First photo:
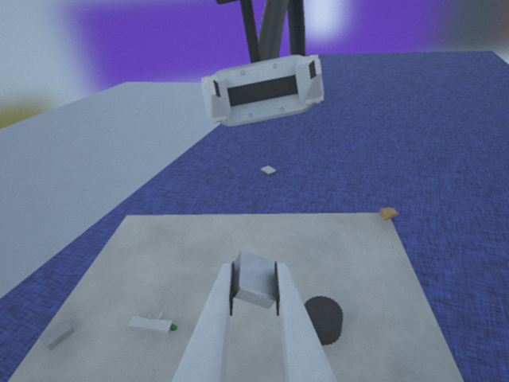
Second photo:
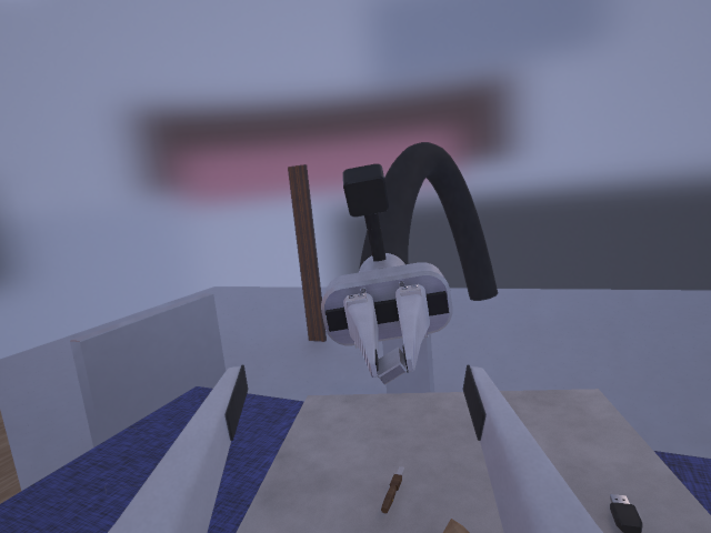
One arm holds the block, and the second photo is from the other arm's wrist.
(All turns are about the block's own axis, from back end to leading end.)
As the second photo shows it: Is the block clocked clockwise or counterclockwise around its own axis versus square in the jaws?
Counterclockwise
